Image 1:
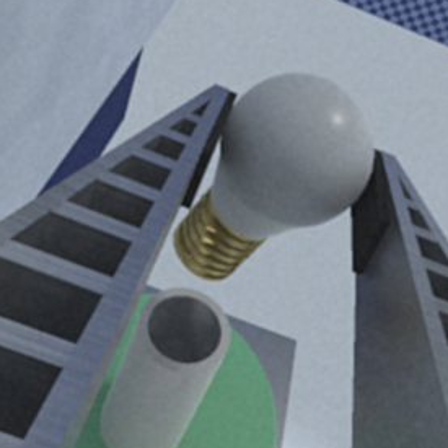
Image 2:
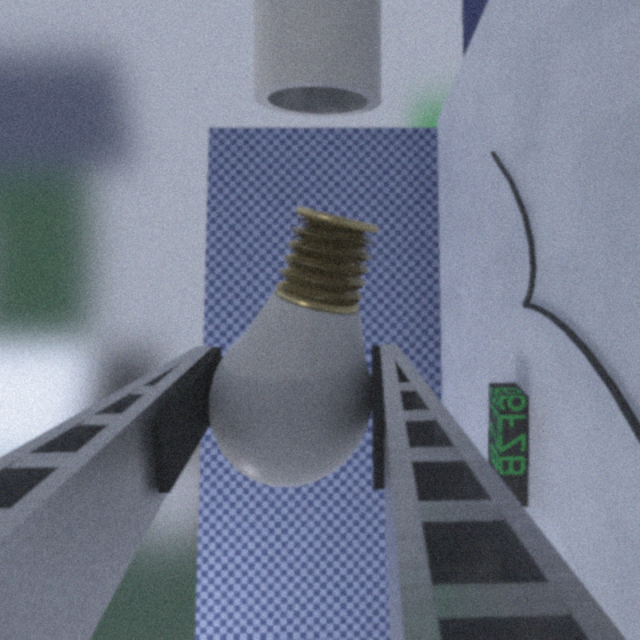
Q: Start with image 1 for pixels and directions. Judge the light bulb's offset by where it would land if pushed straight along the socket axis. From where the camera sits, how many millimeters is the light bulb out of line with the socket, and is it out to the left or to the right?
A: 3.4 mm, to the left
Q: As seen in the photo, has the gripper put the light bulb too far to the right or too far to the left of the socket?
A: It has put it too far to the left.
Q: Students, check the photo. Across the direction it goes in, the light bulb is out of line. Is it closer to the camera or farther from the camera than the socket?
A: Farther
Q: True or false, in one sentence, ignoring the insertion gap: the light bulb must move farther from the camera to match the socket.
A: False, it must not move farther from the camera.
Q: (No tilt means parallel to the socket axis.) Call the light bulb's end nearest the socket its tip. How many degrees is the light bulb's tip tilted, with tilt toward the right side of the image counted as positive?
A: -14°
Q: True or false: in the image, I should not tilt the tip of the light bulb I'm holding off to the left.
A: True
